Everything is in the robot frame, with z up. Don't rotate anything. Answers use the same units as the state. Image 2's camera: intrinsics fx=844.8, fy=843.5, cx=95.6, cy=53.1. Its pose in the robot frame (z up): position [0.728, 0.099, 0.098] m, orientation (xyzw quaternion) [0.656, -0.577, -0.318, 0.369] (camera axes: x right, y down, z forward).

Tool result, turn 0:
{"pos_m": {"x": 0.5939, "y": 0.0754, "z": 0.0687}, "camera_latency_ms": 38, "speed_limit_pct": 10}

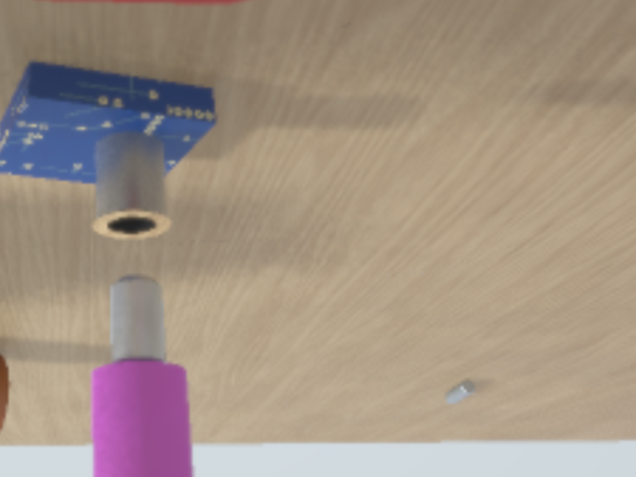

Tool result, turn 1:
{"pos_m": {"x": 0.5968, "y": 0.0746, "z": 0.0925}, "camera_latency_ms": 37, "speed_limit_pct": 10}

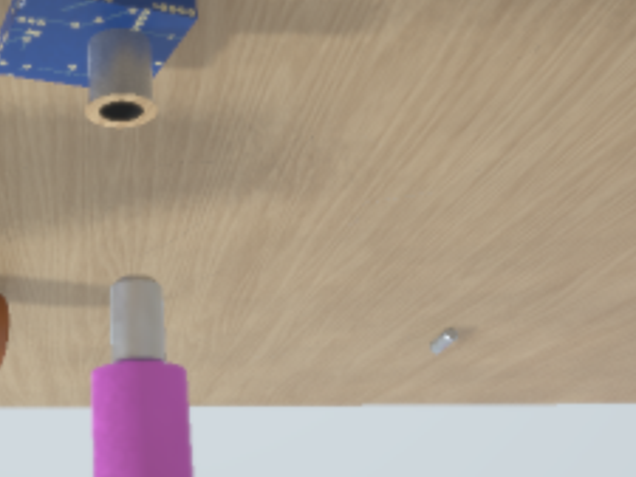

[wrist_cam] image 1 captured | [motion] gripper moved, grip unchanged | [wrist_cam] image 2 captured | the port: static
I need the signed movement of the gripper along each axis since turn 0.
{"x": 0.0029, "y": -0.0008, "z": 0.0238}
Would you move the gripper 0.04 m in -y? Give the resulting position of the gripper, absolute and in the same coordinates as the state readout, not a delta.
{"x": 0.5968, "y": 0.0346, "z": 0.0925}
